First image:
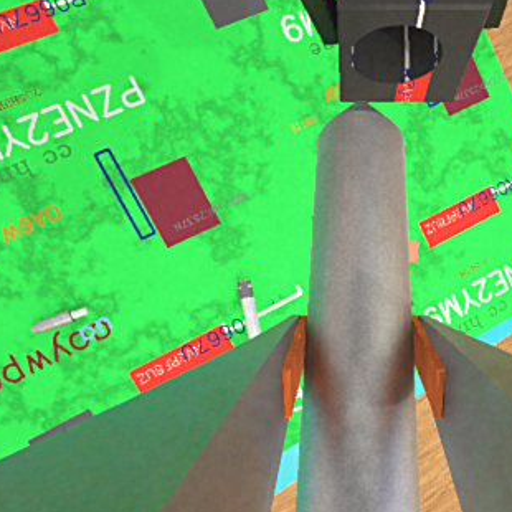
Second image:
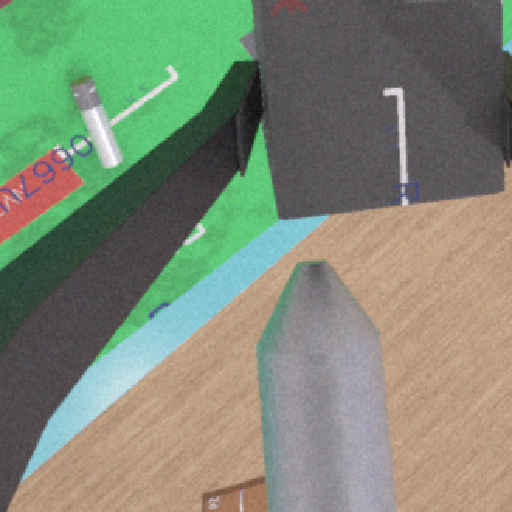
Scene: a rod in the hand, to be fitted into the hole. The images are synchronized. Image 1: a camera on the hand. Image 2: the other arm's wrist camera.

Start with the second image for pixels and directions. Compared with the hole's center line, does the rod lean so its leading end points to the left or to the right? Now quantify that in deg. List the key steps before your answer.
Leading end at [311, 262]
30 mm back along its center line: [324, 416]
If it were straight, that would be at [321, 391]
The difference has a component of 3.4 px to the right
At about 4.88 px/mm, that's 3.4 / 4.88 = 0.7 mm
Its rear end leans asin(0.7 / 30) = 1° that way, so its leading end points to the left
=> Left, 1 degree
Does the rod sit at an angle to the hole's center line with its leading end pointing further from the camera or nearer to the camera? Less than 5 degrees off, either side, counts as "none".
Further
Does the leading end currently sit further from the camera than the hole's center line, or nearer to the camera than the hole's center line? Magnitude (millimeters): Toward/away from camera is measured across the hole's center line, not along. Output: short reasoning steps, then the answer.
The second image: leading end at [311, 262], hole at [357, 168]
The first image: leading end at [360, 109], hole at [395, 57]
Let g be the gap along the axis, d the offset away from the second image's camera, and s the offset to the right in the second image
s ≈ -10.6 mm
In the second image it looks 18.4 mm out along the axis: 0.93 g - 0.37 d - 0.01 s = 18.4
In the first image it looks 13.3 mm out along the axis: 0.84 g + 0.55 d - 0.01 s = 13.3
Solving: g = 18.2 mm, d = -3.8 mm
=> Nearer, 3.8 mm
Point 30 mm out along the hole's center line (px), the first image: [396, 151]
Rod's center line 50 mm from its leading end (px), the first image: [359, 247]
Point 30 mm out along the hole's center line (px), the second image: [365, 300]
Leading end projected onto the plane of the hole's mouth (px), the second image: [305, 178]
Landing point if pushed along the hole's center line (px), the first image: [360, 52]
